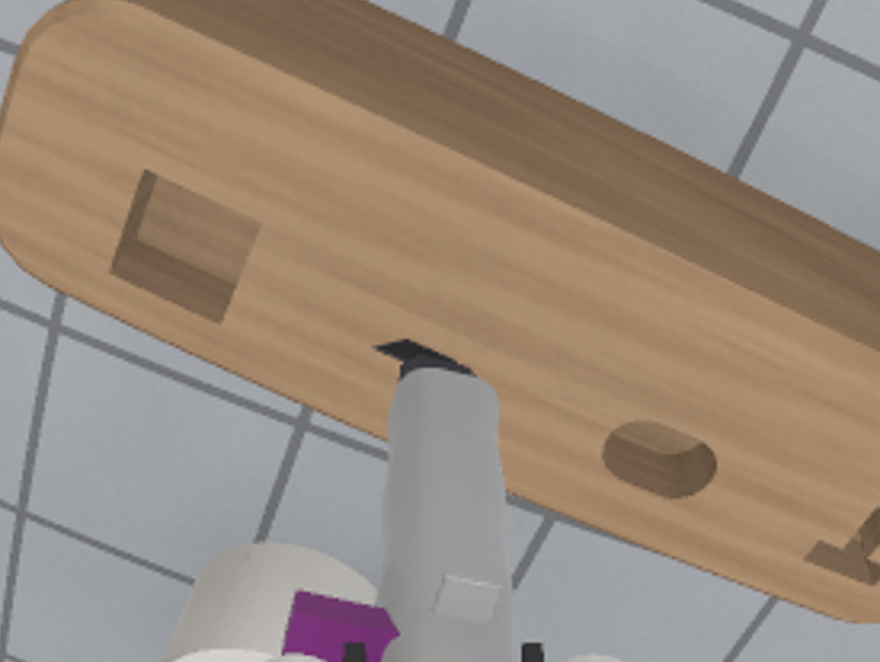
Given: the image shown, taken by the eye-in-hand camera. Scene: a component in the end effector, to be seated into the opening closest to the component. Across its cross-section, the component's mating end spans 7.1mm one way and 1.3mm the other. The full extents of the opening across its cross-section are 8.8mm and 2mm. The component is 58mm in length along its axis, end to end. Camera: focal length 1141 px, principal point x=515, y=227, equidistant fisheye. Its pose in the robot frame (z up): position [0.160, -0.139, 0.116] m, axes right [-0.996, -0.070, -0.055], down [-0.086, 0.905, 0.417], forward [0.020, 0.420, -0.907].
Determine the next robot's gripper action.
Swing the component's tail end 6 degrees left and 2 degrees away from the camera, pivoting on its tip. Roll it 9 degrees clockwise, as seen from its tail end. Move the component 2 mm left and 3 mm away from the camera. Then guide it straight in.
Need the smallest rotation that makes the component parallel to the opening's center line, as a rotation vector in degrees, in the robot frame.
[-2, 6, 0]
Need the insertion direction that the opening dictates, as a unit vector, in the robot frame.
[0.00, 0.00, -1.00]
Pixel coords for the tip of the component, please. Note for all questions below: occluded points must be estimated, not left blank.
x=443, y=367
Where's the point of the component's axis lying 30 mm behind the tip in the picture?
x=443, y=612
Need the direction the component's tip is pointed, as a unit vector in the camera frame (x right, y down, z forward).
[-0.05, -0.40, 0.92]
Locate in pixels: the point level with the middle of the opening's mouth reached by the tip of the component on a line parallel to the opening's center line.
x=449, y=338
